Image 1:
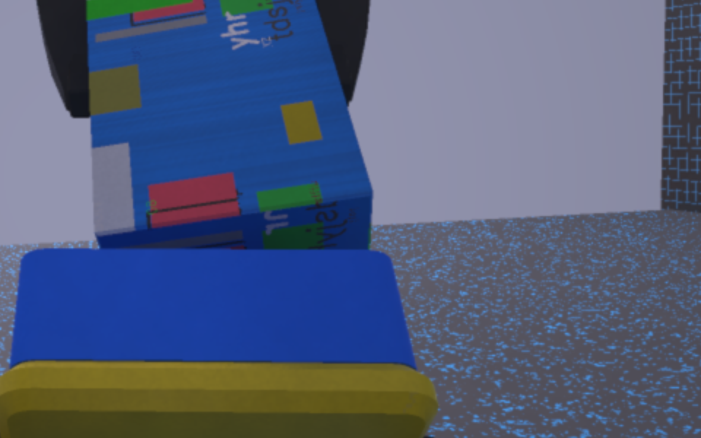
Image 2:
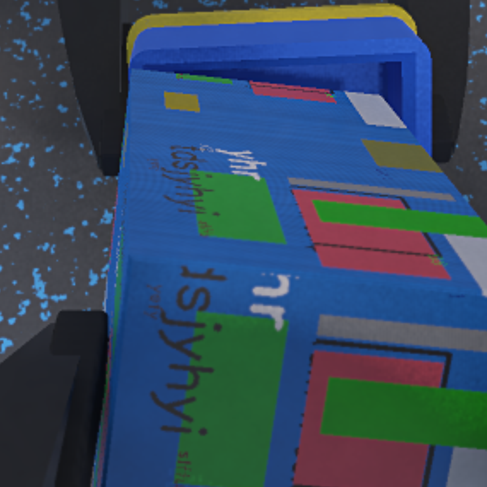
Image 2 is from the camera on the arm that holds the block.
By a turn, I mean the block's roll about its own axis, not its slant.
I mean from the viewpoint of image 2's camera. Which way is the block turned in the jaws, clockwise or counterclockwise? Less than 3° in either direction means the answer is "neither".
Clockwise
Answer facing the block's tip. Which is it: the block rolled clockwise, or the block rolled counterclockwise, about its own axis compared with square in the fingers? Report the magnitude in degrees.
7° counterclockwise
